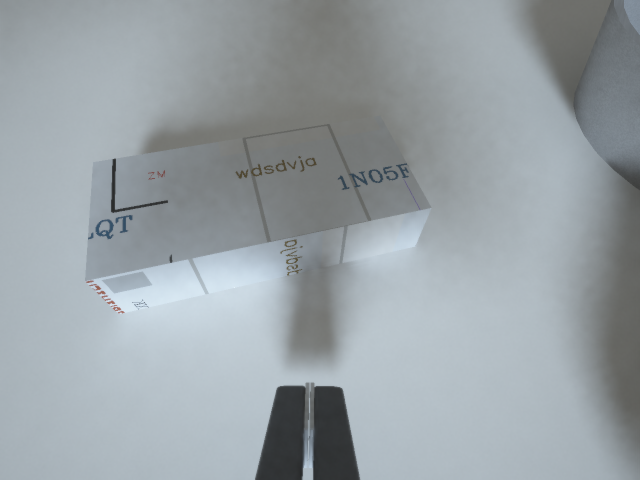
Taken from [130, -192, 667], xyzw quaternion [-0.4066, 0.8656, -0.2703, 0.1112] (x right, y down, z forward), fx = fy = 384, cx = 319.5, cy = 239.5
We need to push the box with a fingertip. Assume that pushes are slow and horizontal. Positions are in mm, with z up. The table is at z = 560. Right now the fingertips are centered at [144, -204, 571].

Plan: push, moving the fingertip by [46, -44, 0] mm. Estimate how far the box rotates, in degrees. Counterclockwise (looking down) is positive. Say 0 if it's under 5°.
26
